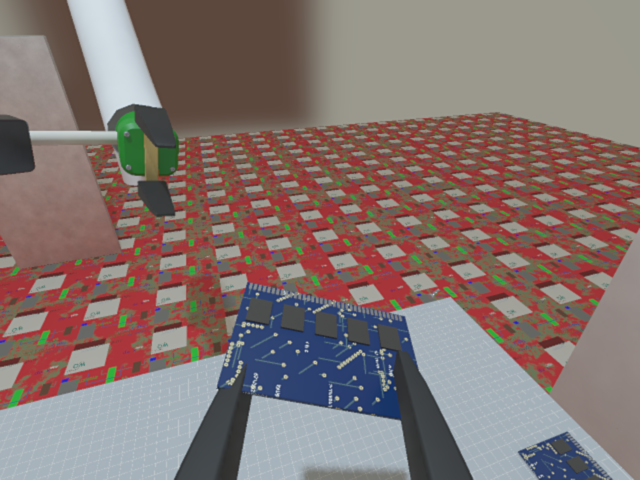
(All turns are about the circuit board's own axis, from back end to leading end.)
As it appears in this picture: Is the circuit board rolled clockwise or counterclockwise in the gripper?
Clockwise
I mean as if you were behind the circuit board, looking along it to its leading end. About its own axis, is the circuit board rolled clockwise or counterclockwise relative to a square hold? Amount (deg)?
Clockwise, 16°
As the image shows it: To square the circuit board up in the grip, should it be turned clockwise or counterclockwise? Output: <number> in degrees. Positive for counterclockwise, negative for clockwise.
16
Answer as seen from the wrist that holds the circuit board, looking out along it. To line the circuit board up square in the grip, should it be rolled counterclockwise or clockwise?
Counterclockwise
